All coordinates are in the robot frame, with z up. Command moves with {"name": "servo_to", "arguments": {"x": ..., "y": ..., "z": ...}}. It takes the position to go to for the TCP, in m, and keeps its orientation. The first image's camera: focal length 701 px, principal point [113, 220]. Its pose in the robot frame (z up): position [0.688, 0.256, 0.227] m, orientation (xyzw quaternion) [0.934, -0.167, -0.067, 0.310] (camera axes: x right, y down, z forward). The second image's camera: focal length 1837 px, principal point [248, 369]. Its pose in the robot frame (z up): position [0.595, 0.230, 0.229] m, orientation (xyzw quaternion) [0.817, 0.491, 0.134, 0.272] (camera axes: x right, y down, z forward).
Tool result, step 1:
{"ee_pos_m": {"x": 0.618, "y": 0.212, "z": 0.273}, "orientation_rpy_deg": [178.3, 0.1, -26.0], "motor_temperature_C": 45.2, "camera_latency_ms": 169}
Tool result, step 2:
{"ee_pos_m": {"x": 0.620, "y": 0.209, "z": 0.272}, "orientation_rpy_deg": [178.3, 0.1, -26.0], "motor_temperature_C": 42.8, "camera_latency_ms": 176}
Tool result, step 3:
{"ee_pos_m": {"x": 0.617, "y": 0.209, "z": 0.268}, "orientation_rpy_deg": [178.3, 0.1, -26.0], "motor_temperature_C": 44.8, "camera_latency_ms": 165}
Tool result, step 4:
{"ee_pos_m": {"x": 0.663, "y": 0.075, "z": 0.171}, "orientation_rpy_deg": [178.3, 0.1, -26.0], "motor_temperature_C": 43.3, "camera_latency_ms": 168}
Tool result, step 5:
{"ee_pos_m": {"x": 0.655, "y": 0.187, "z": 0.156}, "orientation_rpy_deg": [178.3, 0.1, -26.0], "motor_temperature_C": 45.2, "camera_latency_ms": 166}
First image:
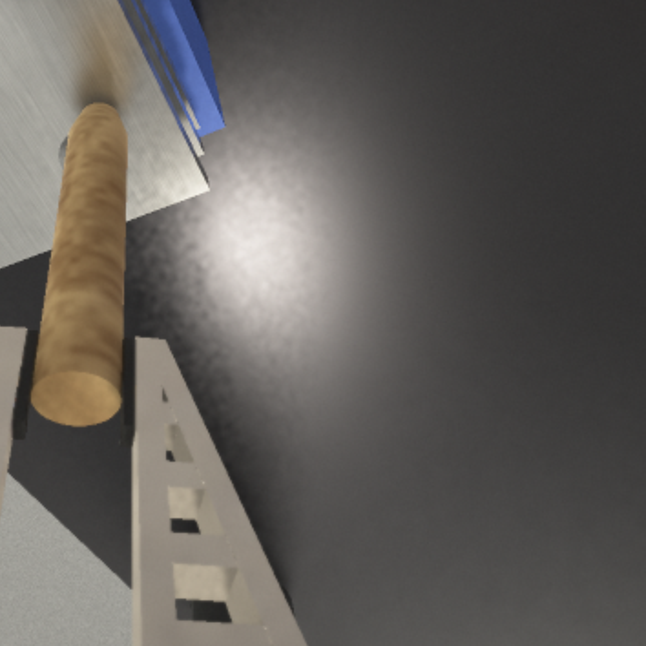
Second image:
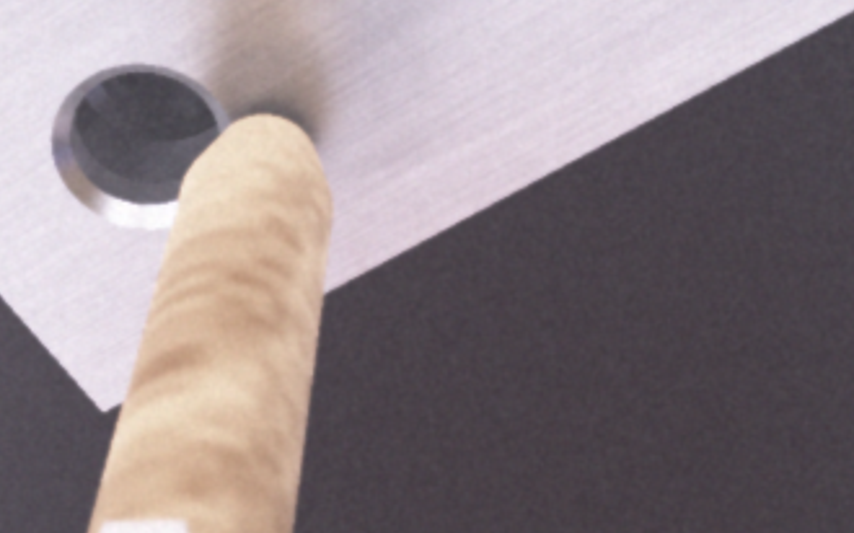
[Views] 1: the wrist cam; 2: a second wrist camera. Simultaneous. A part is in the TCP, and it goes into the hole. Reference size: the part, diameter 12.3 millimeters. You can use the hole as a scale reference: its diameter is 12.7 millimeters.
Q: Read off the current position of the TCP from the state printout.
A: {"x": 0.655, "y": 0.187, "z": 0.156}

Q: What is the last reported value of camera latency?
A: 166 ms

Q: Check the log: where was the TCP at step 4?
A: {"x": 0.663, "y": 0.075, "z": 0.171}
